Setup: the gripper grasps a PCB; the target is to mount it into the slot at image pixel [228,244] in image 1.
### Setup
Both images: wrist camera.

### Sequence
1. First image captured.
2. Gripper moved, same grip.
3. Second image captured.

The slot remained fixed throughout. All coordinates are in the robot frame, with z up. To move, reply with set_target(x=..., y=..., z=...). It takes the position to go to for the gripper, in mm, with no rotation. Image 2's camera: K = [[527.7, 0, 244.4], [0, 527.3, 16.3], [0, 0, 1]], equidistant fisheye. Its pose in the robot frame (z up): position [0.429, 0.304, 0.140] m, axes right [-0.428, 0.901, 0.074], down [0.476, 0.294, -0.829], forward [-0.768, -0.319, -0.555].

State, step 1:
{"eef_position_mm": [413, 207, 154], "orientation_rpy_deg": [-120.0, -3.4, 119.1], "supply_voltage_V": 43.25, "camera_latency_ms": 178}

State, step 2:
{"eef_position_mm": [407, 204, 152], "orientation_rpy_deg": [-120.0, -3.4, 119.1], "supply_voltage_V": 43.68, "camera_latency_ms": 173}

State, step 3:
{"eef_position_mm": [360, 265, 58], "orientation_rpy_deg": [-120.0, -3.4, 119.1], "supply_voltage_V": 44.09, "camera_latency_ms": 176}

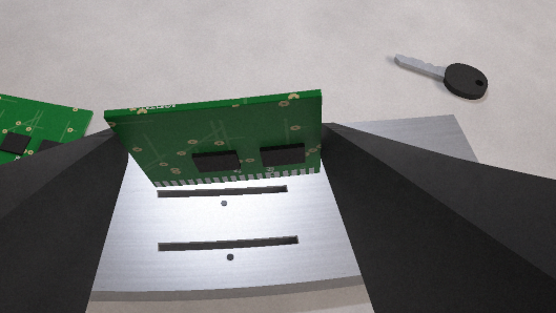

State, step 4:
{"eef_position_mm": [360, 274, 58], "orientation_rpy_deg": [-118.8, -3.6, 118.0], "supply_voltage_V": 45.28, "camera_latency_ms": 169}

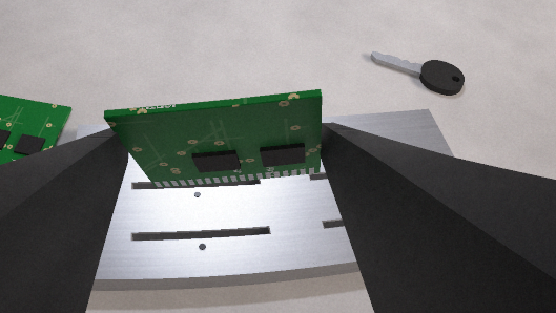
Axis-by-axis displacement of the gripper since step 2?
[-47, 70, -94]
